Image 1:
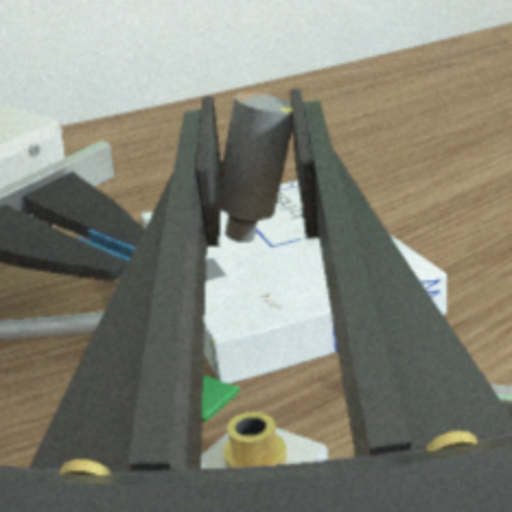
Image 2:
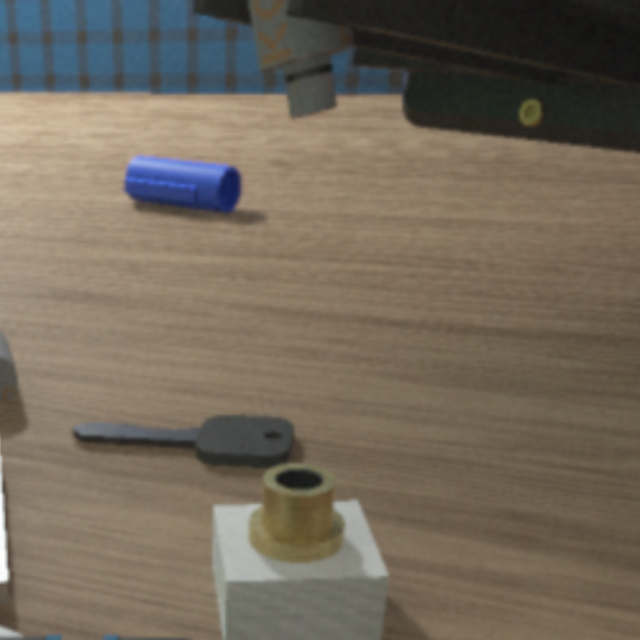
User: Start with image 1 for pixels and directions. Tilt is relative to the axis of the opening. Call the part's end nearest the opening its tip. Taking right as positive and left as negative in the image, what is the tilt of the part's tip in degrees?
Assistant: -16°
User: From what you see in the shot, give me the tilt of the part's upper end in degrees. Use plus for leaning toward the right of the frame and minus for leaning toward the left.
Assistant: 16°
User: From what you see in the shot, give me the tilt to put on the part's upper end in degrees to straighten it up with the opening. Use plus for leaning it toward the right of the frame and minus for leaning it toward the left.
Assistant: -16°
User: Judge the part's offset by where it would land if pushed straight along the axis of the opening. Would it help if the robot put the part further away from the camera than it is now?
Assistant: Yes
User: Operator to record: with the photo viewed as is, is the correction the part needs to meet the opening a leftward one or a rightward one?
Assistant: Leftward
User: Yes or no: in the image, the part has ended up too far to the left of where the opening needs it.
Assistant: No
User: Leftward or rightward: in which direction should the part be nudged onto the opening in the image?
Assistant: Leftward
